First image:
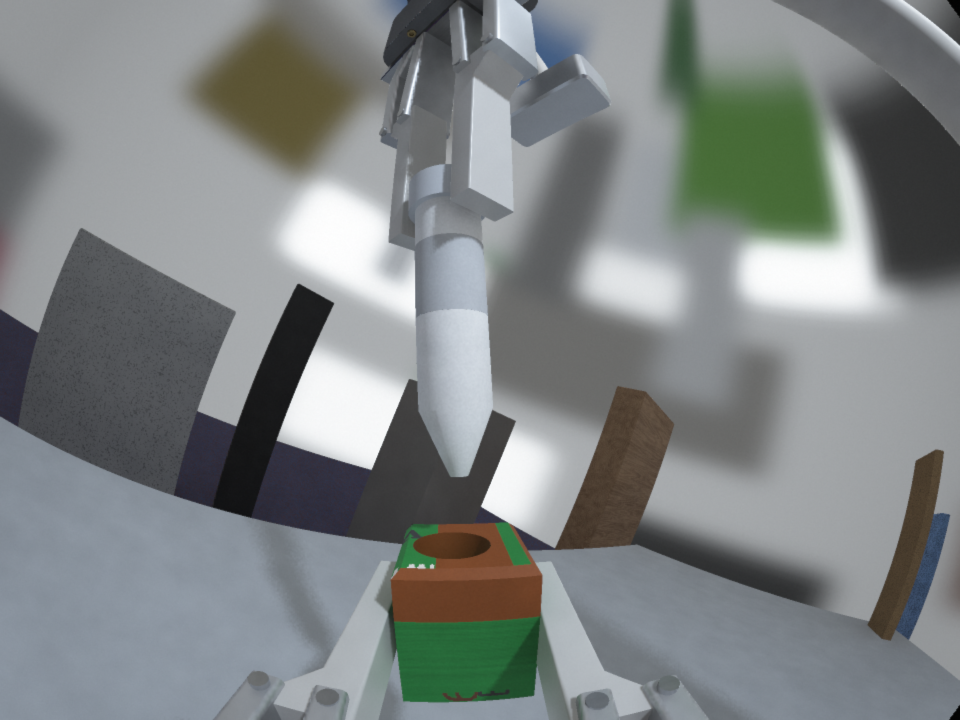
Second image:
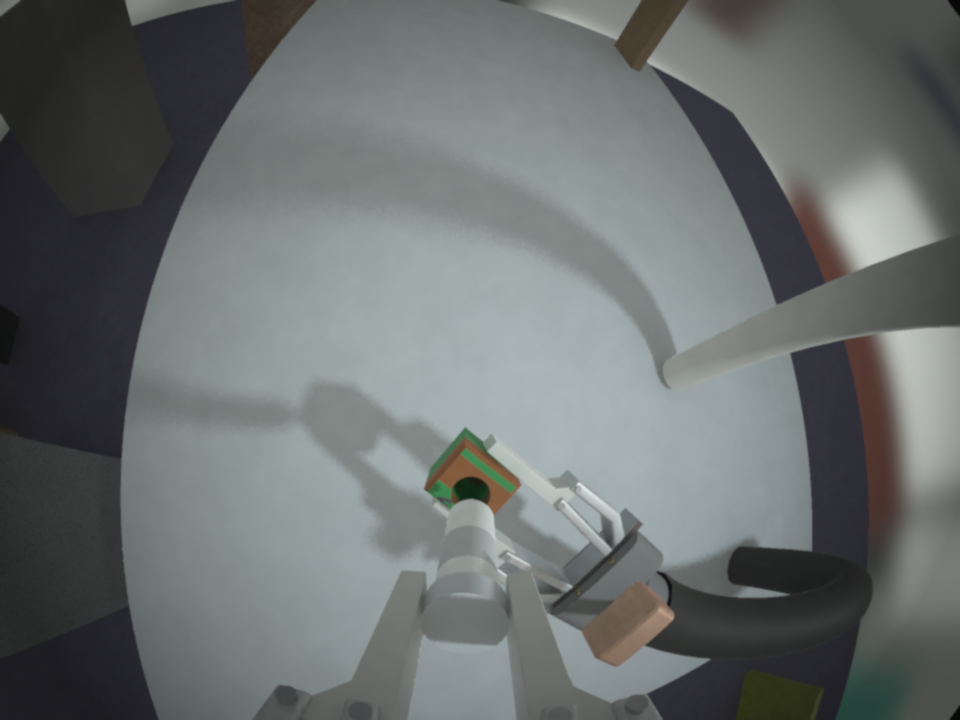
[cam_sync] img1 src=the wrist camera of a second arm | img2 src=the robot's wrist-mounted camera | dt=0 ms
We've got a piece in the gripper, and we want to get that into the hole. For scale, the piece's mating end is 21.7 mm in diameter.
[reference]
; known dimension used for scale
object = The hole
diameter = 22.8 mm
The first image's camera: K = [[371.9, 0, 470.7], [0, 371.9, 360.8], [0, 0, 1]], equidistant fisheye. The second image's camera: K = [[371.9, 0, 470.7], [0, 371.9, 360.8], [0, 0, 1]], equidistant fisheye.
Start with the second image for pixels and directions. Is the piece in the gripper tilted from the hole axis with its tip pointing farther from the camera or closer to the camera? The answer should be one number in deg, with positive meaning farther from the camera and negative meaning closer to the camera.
-1
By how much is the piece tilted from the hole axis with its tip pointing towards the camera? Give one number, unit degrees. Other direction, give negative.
1
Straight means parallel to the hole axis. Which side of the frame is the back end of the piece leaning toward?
Left
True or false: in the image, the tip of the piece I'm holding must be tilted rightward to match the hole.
False
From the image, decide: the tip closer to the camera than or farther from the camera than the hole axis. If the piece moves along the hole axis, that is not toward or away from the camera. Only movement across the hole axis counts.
Closer
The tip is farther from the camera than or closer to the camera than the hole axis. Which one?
Closer
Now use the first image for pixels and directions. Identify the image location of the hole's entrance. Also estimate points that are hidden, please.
[451, 544]
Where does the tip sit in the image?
[459, 475]
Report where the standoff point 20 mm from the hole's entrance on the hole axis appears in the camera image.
[450, 479]
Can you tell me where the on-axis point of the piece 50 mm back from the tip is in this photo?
[451, 307]
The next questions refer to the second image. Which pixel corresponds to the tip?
[471, 503]
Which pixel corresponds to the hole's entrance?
[470, 495]
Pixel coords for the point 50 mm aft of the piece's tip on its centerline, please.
[468, 553]
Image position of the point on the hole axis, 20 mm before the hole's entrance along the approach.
[471, 508]
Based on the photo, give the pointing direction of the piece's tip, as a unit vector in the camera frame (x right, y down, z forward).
[0.02, -0.03, 1.00]
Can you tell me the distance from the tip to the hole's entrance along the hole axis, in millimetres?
20.9 mm
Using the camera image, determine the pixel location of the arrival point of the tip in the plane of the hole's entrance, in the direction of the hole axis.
[471, 490]
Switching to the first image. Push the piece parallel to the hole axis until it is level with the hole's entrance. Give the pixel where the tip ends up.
[460, 542]
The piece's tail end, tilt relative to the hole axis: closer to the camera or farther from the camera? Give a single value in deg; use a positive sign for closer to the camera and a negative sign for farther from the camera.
-1
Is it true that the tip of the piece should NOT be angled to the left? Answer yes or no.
no
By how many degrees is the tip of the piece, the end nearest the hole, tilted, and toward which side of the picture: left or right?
2° to the right
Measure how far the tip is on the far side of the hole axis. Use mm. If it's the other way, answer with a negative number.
1.8
